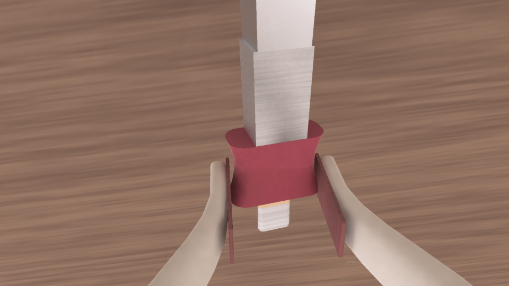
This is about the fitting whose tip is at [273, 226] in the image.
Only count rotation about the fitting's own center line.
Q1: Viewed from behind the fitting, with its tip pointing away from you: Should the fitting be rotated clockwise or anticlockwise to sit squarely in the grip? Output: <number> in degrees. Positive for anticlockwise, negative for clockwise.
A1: -13

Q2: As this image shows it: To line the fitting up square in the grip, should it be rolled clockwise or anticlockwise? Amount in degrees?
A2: clockwise, 13 deg
